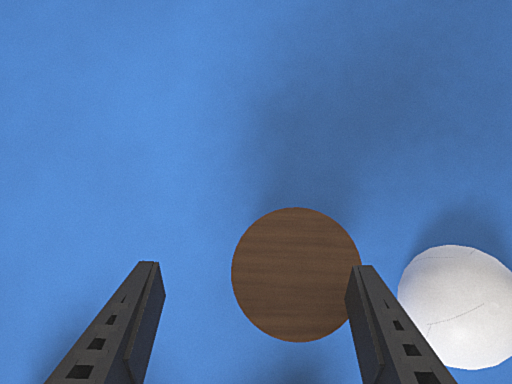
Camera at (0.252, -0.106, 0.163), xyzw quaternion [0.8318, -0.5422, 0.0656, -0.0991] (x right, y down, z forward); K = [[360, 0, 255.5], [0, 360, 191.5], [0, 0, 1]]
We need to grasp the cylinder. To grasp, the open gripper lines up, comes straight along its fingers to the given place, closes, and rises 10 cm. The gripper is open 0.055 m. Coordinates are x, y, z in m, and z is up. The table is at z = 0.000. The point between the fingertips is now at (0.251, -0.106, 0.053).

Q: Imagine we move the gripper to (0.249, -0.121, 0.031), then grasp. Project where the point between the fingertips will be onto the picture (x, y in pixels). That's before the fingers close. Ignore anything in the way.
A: (292, 303)

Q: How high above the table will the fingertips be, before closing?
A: 0.031 m

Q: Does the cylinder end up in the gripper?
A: Yes.
